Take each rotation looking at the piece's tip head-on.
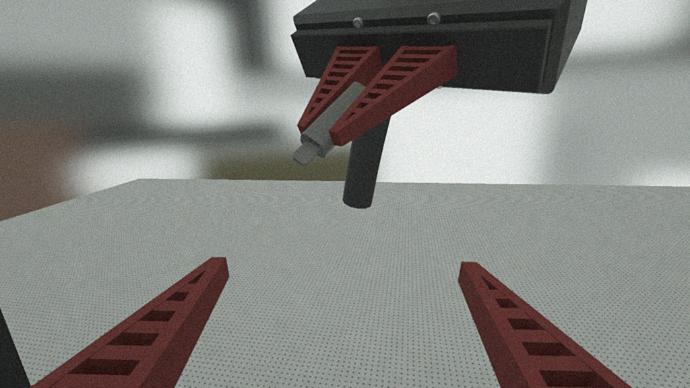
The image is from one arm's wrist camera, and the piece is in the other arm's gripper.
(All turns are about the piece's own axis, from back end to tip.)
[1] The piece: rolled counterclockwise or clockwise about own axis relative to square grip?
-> Clockwise
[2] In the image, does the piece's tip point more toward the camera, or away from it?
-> Toward
